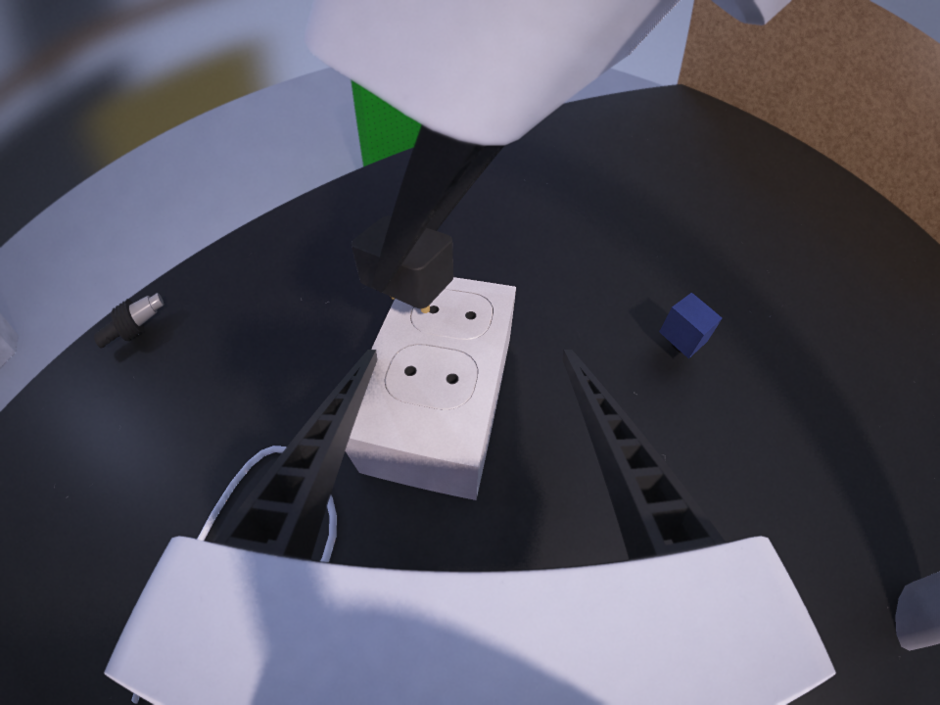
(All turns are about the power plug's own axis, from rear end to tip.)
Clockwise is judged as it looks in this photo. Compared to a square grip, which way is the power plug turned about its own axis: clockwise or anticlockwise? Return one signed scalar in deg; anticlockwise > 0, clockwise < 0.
-4
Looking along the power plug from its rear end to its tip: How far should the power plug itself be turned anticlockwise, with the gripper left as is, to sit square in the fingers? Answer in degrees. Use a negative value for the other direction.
4
